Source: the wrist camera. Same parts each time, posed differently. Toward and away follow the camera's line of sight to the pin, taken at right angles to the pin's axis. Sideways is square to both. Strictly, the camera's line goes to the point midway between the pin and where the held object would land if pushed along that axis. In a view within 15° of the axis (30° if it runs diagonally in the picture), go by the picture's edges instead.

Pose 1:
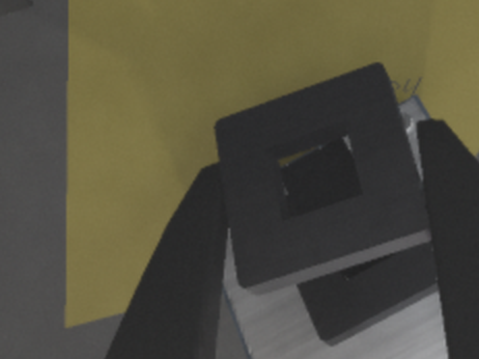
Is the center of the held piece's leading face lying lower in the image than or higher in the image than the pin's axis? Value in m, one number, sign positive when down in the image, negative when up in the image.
0.0004
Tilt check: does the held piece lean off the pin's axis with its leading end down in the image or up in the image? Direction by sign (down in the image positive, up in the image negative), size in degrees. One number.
1
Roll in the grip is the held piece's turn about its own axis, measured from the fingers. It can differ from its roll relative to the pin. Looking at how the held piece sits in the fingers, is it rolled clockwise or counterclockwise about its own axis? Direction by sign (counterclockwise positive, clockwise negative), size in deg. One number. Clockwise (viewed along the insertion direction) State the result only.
6
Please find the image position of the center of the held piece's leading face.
(323, 182)

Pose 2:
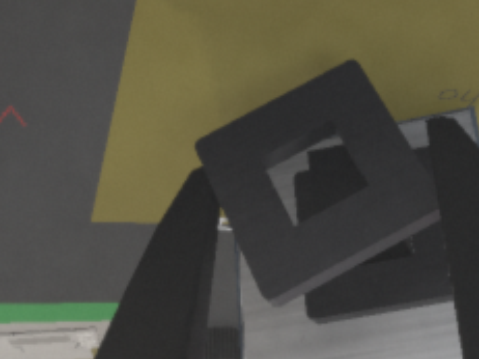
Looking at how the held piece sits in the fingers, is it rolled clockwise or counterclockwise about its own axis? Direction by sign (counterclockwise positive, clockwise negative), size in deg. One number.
20
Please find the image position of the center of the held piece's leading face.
(319, 183)
